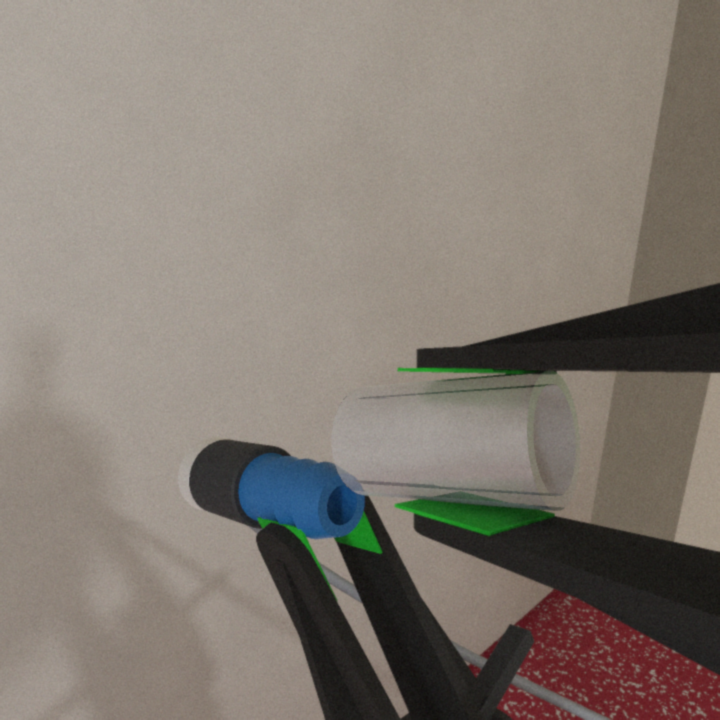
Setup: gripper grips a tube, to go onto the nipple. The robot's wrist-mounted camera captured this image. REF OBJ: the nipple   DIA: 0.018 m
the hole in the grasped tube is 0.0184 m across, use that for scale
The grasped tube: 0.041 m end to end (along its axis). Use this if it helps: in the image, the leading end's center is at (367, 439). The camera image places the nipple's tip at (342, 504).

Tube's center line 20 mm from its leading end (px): (448, 439)
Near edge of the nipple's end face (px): (318, 502)
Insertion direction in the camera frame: [-0.68, 0.04, 0.73]
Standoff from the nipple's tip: 9.4 mm
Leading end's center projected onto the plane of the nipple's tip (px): (338, 437)
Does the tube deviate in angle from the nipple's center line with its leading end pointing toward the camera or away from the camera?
Toward
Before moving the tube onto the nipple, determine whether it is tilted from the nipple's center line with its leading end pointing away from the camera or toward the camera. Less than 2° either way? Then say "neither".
Toward
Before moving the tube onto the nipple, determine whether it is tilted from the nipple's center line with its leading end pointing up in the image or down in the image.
Down
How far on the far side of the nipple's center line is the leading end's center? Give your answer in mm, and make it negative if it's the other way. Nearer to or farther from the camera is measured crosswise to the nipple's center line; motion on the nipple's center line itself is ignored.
-4.6
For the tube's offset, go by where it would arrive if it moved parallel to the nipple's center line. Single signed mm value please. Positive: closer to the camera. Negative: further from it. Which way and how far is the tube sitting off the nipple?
4.6
